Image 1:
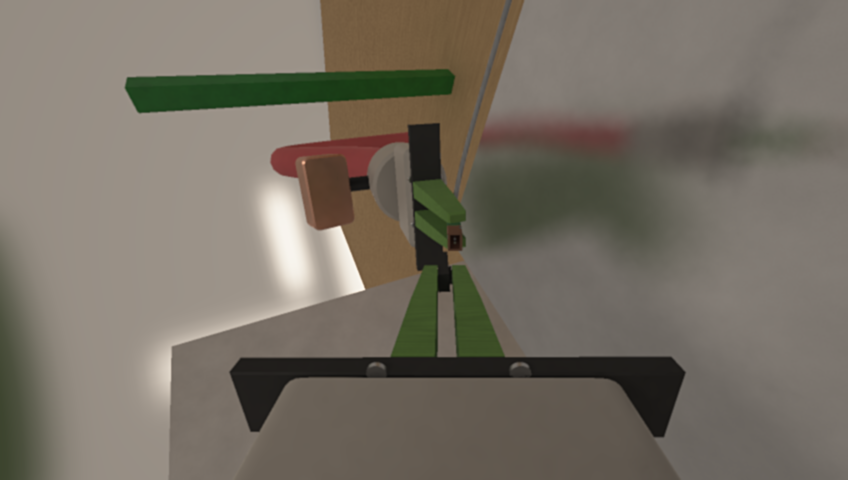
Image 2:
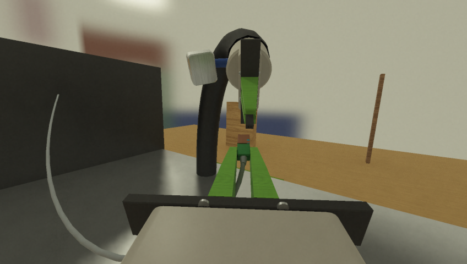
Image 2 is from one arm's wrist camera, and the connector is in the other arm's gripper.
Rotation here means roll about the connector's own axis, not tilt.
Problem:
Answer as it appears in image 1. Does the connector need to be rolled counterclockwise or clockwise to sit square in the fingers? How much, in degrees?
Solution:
clockwise, 3°
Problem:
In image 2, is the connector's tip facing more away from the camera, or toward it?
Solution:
toward
